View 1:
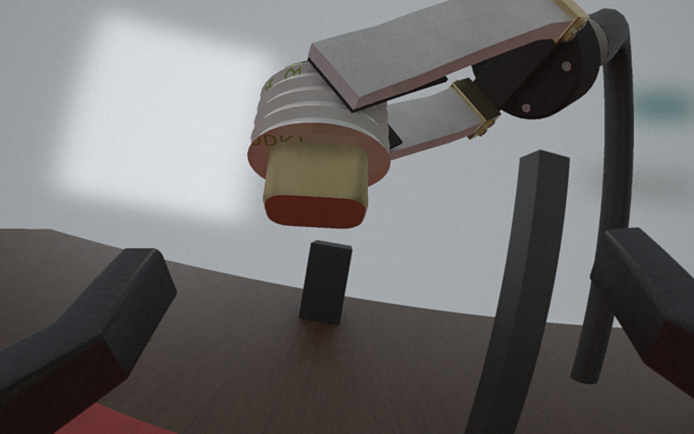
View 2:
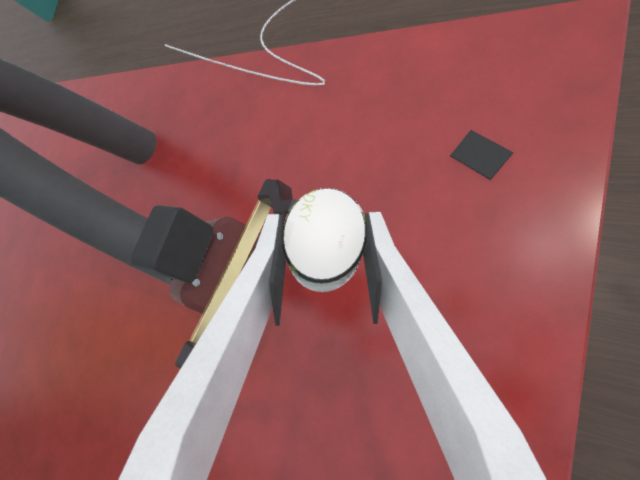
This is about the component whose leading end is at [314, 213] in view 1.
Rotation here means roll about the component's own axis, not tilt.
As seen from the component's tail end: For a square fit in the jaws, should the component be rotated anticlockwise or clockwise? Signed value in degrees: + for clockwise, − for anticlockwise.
-13
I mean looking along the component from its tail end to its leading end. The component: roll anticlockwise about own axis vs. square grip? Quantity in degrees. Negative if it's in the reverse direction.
-13
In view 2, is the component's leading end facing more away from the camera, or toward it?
Away
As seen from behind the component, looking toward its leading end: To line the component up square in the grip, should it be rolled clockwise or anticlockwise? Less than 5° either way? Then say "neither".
Anticlockwise
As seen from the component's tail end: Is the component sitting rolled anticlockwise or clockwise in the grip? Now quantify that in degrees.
Clockwise, 13°
